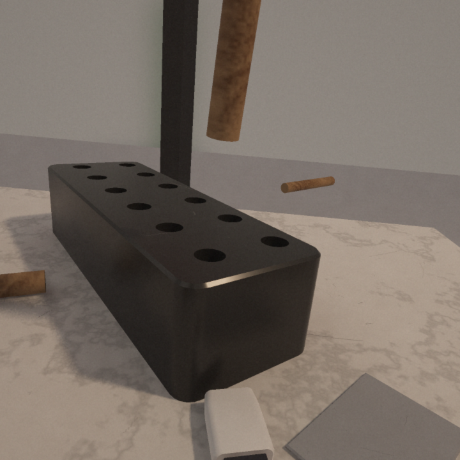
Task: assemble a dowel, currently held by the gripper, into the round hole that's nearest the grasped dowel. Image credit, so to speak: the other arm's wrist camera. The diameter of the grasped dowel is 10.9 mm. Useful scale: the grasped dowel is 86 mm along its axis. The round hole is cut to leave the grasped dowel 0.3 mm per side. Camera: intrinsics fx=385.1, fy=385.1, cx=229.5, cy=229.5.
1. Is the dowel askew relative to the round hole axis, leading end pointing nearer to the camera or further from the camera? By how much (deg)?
further, 5 degrees
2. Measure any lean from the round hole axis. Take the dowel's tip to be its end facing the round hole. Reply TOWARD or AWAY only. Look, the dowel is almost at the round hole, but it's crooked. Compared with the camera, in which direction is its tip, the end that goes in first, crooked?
AWAY
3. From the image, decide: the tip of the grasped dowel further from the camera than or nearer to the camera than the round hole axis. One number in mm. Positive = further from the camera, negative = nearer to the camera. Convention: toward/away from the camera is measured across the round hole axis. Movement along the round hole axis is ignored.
5
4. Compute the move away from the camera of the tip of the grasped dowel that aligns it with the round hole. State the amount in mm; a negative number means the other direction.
-5
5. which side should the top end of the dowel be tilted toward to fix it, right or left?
left
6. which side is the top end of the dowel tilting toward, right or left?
right
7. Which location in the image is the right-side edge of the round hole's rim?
(225, 256)
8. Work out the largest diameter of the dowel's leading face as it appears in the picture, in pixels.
33 px
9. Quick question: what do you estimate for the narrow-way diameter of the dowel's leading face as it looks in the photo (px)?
7 px
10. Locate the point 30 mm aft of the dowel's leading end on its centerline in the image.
(237, 35)
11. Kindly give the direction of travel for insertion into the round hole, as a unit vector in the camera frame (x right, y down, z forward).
[-0.08, 0.94, 0.34]
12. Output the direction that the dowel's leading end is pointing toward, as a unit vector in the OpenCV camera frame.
[-0.15, 0.89, 0.43]
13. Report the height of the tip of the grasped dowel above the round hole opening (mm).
40 mm
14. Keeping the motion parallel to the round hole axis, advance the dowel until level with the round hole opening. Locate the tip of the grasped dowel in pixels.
(214, 249)
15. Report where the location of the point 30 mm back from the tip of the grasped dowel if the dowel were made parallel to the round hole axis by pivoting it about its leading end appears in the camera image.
(230, 35)
